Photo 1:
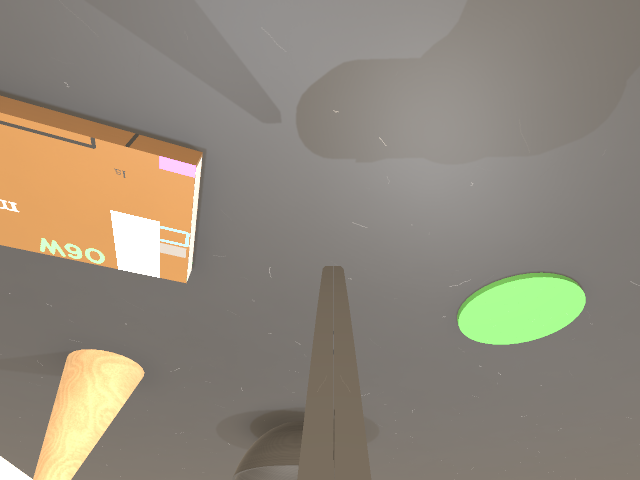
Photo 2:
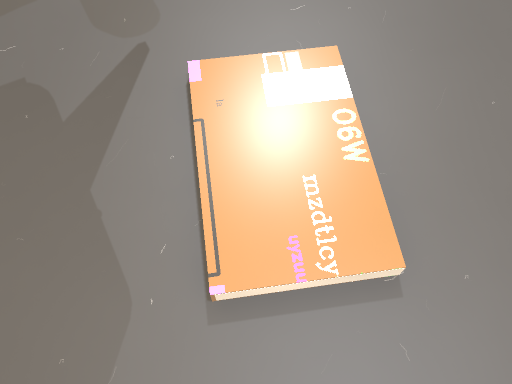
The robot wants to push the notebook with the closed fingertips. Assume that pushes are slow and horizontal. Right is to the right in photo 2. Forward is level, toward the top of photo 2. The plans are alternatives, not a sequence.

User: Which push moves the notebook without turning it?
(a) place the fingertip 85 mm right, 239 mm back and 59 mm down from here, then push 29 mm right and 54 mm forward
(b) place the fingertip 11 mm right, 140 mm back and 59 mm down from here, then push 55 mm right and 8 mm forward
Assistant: (b)

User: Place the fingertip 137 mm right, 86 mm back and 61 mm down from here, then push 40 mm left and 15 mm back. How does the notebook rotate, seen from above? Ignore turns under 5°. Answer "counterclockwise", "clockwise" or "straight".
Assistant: counterclockwise

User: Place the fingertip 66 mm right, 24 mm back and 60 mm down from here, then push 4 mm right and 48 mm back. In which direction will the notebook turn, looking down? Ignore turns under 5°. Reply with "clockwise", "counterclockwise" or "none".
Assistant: none

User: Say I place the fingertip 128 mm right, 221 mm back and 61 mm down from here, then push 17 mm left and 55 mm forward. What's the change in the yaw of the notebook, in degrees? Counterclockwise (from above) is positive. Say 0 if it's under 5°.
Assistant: 9

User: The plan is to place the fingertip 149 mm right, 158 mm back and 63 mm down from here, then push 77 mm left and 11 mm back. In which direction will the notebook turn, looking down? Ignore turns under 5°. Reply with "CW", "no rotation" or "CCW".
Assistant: CW
